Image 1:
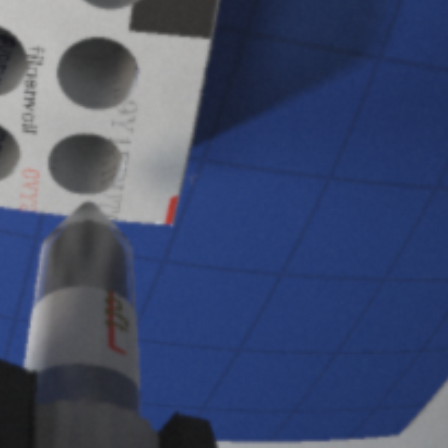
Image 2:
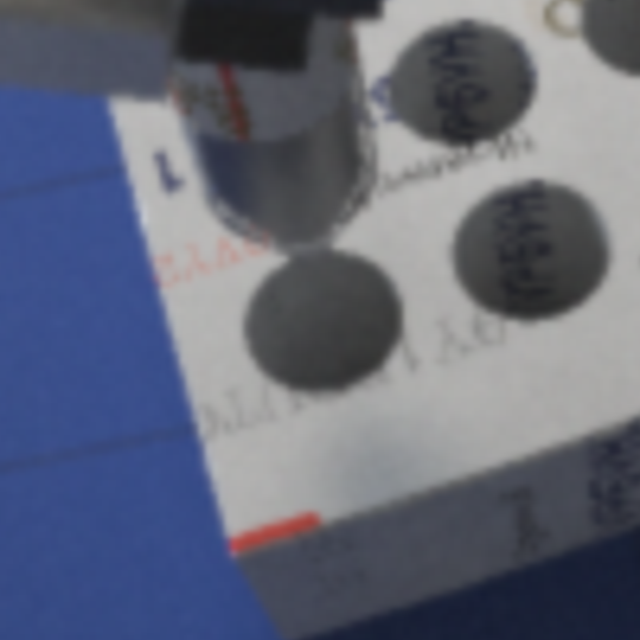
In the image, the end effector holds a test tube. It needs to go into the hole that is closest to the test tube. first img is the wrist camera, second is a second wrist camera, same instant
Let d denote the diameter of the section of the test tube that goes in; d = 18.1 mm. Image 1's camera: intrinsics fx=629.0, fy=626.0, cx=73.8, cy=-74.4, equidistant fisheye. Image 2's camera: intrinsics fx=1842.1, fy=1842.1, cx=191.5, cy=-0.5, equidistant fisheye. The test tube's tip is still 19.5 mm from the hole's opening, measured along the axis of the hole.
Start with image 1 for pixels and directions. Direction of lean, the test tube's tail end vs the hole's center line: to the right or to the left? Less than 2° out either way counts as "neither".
neither
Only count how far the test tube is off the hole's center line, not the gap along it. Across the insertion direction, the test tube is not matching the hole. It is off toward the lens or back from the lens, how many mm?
Toward the lens, 1 mm.
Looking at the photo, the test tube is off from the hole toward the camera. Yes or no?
Yes
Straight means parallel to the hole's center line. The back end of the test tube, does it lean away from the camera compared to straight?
No
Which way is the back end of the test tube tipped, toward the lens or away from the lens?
Toward the lens
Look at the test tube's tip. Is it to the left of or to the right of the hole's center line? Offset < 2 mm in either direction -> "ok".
ok
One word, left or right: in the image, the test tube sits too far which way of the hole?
right
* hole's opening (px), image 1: [85, 165]
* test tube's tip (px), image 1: [88, 209]
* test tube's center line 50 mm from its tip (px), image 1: [81, 385]
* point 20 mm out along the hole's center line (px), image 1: [81, 214]
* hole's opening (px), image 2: [323, 320]
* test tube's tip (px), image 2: [308, 246]
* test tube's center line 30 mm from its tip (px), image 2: [268, 89]
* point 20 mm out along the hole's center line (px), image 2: [294, 236]
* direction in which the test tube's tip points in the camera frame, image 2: [0.18, 0.60, 0.78]
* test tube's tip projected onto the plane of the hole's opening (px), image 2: [335, 327]
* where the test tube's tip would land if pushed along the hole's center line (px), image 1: [91, 162]
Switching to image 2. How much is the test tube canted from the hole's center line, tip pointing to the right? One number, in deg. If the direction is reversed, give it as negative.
-2
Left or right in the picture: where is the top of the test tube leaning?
Right
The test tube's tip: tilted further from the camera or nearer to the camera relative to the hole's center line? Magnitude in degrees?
further, 1°
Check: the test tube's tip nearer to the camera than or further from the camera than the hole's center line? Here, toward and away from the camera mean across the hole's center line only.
nearer
